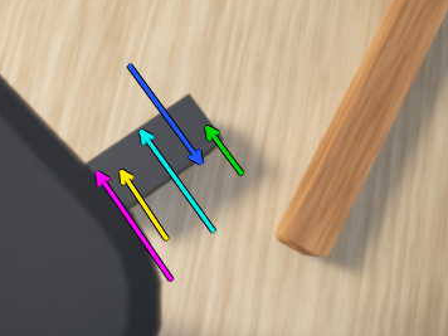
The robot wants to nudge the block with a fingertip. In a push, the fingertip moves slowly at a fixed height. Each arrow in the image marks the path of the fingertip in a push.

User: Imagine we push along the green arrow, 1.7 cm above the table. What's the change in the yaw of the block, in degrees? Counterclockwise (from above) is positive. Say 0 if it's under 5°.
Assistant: 26
